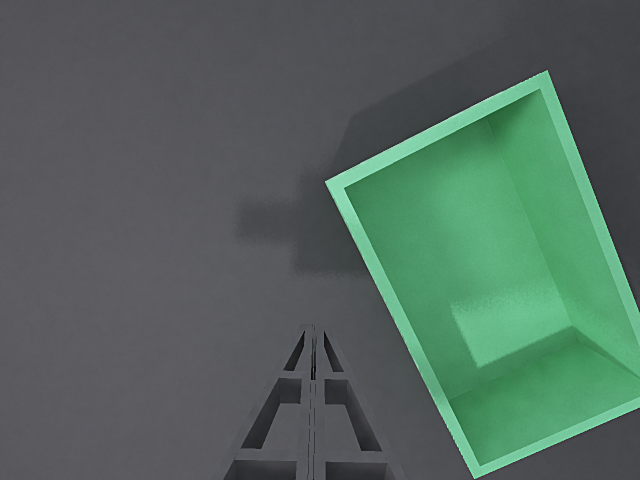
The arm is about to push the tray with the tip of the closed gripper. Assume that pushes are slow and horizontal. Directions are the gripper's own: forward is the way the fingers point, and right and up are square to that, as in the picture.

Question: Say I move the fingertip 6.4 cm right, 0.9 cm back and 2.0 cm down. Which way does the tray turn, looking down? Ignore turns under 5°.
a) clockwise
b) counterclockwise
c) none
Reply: b

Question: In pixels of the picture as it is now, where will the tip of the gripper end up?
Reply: (480, 389)

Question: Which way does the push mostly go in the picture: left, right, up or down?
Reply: right

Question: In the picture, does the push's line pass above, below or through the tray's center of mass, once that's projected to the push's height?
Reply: Below it
